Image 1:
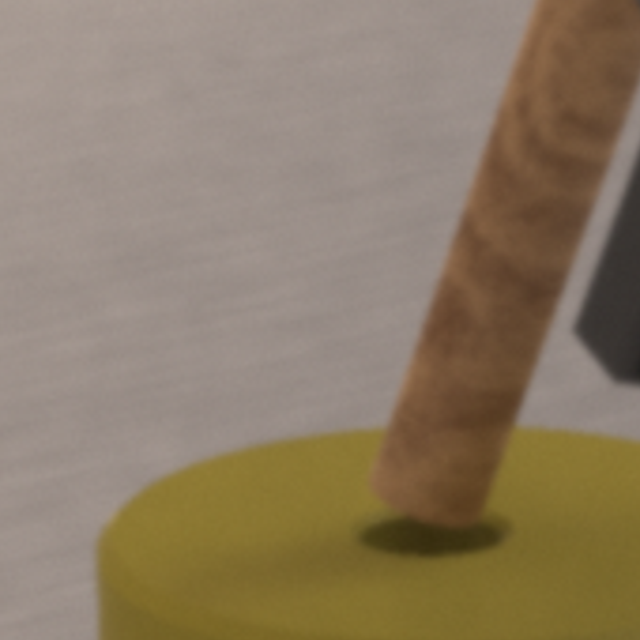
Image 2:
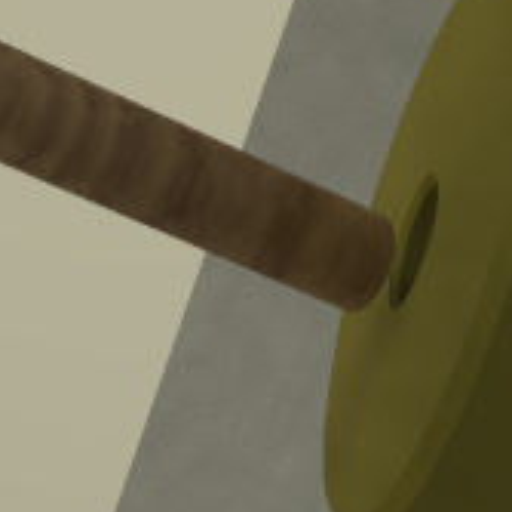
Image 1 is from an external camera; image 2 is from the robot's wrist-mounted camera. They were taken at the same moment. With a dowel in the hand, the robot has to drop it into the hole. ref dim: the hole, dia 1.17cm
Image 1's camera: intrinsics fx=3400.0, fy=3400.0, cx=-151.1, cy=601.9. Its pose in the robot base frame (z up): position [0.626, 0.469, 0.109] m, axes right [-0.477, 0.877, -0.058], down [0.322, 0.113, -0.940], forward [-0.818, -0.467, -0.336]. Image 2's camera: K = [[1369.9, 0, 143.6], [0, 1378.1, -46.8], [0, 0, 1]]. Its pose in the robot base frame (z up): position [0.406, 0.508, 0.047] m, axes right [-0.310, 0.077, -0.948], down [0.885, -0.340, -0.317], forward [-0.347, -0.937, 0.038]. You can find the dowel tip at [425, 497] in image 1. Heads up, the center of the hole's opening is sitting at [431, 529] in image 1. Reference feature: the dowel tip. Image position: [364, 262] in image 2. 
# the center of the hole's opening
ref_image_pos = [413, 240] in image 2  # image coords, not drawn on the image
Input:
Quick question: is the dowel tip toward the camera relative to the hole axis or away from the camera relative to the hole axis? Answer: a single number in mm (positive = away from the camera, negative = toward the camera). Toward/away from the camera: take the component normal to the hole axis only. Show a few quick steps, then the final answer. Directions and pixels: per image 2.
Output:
Image 2: tip at [364, 262], hole at [413, 240]
Image 1: tip at [425, 497], hole at [431, 529]
Let g be the gap along the axis, d the offset away from image 2's camera, and s the offset downward in image 2
s ≈ 3.4 mm
In image 2 it looks 3.5 mm out along the axis: 0.98 g + 0.21 d = 3.5
In image 1 it looks -0.5 mm across the axis (right is positive): -0.85 d - 0.52 s = -0.5
Solving: g = 3.9 mm, d = -1.5 mm
Answer: -1.5
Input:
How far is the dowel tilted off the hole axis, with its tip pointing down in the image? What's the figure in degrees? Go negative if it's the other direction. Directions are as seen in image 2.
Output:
5
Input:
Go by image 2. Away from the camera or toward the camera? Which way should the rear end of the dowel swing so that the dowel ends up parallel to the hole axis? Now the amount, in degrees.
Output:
Away, 18 degrees
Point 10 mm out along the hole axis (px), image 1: [431, 410]
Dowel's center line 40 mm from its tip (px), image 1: [593, 26]
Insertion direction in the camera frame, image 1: [0.06, 0.94, 0.34]
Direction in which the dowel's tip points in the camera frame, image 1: [-0.23, 0.86, 0.46]
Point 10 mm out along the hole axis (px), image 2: [310, 205]
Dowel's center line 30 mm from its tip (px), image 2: [76, 135]
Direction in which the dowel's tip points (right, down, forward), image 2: [0.87, 0.42, 0.26]
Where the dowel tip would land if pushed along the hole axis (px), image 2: [405, 276]
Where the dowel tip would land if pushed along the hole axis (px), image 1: [425, 544]
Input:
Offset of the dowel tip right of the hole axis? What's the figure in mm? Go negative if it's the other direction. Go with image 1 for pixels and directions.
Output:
-0.5
